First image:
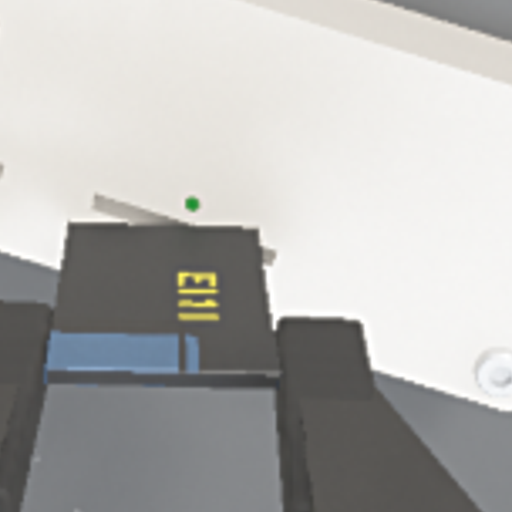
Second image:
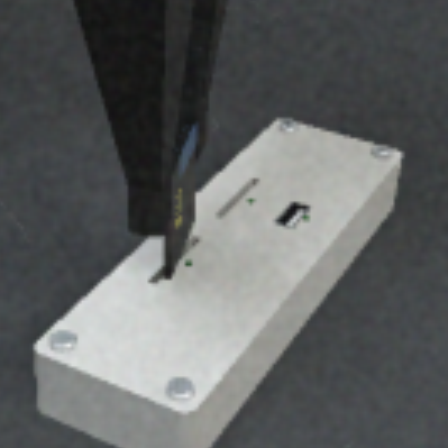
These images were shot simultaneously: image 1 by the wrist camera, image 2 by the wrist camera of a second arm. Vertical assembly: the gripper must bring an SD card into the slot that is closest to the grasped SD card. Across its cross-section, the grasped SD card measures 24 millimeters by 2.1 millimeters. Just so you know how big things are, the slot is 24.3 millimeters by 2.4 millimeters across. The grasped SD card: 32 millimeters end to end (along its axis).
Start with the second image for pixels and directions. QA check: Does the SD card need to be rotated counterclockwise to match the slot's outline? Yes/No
No

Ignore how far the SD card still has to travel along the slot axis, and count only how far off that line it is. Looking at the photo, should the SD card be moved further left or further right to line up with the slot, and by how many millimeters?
Further left, 1.0 mm

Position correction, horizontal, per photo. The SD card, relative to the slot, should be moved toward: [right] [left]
Left

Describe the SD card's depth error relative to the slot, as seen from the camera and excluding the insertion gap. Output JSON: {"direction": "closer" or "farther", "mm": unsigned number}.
{"direction": "farther", "mm": 2.3}

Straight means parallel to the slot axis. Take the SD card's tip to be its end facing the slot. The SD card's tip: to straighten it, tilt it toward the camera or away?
Toward, by 7°.

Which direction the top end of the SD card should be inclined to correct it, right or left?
It should be inclined to the right.

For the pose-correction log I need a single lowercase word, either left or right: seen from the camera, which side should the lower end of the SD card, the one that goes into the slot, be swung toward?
left

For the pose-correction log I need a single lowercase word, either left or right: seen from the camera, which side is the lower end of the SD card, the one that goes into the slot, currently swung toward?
right
